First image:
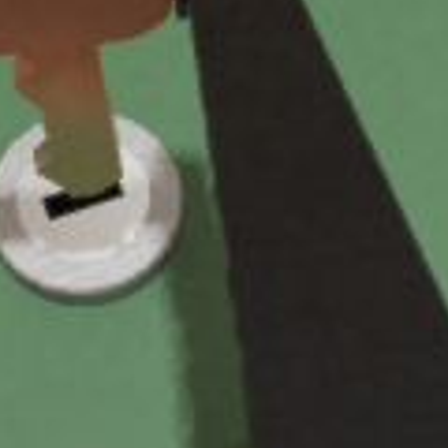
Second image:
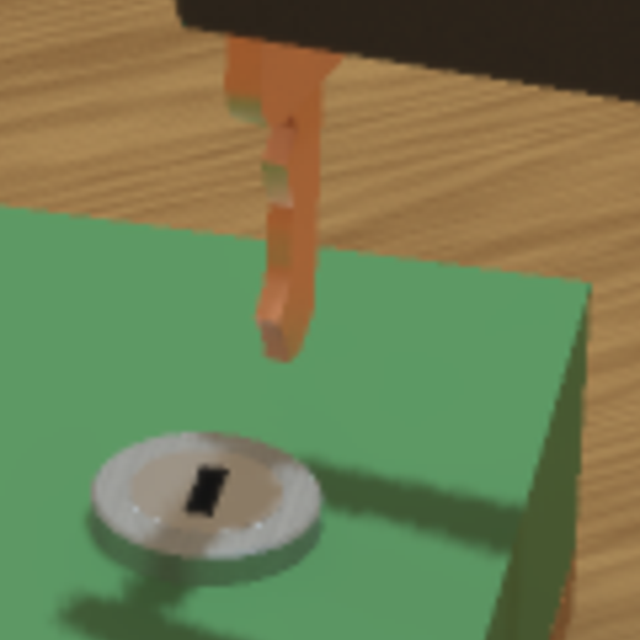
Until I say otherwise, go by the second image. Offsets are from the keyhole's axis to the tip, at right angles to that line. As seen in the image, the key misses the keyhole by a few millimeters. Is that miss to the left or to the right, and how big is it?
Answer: To the right, 6.5 mm
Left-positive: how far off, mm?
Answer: -6.5 mm
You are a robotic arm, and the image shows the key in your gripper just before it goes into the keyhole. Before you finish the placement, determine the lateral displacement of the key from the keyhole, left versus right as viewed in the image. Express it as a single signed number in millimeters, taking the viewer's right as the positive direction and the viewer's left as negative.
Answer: +6.5 mm
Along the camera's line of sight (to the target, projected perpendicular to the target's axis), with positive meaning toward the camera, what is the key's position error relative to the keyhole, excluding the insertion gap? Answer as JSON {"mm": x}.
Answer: {"mm": 1.3}
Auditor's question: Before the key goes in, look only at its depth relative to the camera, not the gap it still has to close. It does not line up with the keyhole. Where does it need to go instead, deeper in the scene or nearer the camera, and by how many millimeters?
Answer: Deeper in the scene, 1.3 mm
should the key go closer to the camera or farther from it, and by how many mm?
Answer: farther from the camera, 1.3 mm
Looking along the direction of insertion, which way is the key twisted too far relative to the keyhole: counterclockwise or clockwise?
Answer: clockwise
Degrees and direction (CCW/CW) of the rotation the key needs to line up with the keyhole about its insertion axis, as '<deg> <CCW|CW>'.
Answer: 13 CCW
